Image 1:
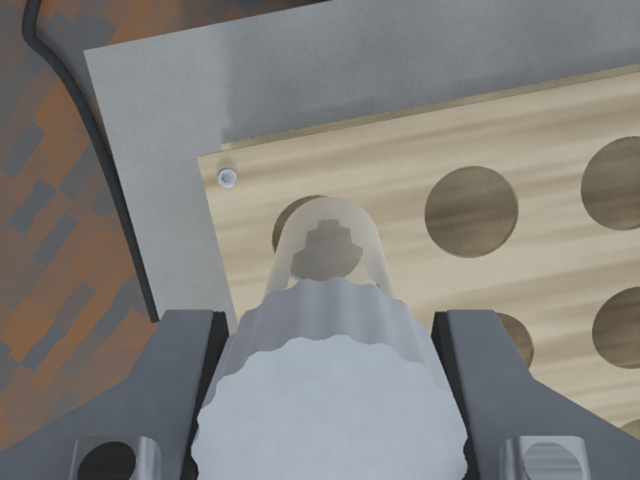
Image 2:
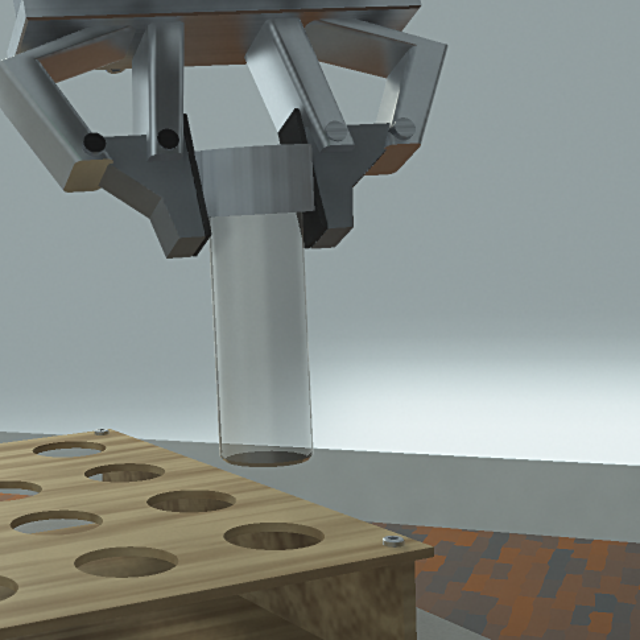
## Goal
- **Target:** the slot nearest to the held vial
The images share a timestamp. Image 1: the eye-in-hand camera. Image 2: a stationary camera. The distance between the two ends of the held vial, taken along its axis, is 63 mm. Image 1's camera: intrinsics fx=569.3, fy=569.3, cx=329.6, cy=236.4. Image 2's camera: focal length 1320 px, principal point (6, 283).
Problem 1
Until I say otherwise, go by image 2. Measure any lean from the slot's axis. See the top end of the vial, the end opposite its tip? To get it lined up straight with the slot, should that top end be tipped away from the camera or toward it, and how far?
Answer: Toward the camera, 2 degrees.
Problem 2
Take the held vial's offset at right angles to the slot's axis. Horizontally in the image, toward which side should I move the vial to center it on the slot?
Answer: The right.
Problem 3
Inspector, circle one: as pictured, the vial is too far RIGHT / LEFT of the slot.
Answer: Left
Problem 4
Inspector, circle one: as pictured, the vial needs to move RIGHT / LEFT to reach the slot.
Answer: Right
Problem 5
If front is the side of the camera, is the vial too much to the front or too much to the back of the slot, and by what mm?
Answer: Too much to the front, 4.8 mm.
